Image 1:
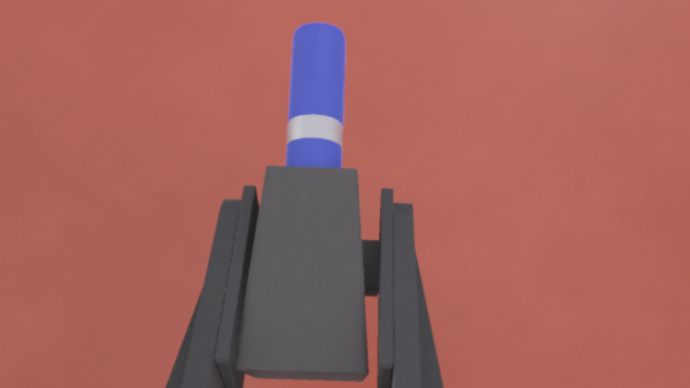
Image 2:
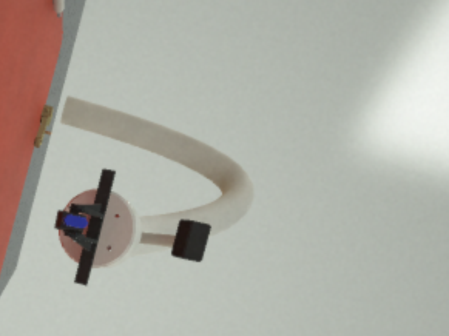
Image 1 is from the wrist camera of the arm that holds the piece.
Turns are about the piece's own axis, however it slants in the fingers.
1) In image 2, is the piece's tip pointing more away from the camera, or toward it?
Toward

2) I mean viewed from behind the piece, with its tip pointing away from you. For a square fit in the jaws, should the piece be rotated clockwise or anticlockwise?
Anticlockwise

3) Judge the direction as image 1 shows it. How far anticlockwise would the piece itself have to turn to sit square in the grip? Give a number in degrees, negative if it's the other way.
2

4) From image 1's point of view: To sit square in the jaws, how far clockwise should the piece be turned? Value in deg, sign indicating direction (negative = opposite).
-2
